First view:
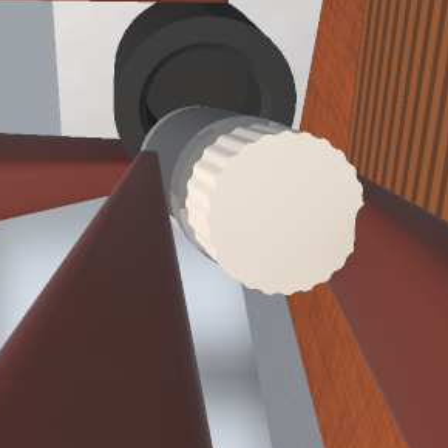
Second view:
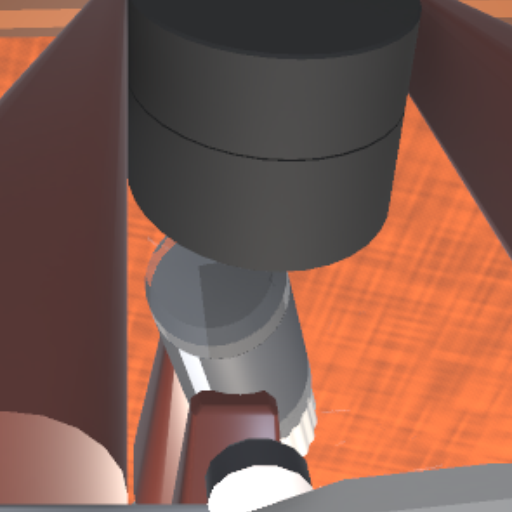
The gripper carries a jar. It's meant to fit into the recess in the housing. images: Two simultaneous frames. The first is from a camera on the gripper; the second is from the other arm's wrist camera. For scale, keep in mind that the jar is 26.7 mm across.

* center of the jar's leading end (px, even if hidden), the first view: (193, 162)
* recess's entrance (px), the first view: (204, 107)
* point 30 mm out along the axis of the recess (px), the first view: (223, 152)
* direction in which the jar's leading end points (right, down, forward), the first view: [-0.16, -0.09, 0.98]
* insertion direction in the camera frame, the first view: [0.00, -0.34, 0.94]
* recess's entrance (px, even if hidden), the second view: (254, 170)
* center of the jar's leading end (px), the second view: (212, 267)
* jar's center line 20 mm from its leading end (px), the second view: (231, 329)
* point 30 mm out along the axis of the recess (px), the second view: (245, 295)
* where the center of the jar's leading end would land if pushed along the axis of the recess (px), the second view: (216, 187)
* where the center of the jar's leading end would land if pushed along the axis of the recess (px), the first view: (185, 134)
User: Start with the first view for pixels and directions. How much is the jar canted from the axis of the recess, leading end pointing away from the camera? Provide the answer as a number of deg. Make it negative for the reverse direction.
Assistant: 11
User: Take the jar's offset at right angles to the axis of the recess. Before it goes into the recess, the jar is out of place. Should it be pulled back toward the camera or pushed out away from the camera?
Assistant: Pulled back
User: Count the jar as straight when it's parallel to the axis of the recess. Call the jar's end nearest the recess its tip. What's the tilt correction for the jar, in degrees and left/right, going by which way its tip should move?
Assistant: 13° right
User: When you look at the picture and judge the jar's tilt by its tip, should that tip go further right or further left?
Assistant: The tip should go further right.
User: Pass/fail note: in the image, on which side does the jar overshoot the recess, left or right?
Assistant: Left
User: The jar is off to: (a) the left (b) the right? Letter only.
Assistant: a
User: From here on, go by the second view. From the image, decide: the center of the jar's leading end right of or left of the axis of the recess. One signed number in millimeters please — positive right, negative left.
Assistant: -6.5
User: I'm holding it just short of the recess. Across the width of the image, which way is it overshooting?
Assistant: To the left.
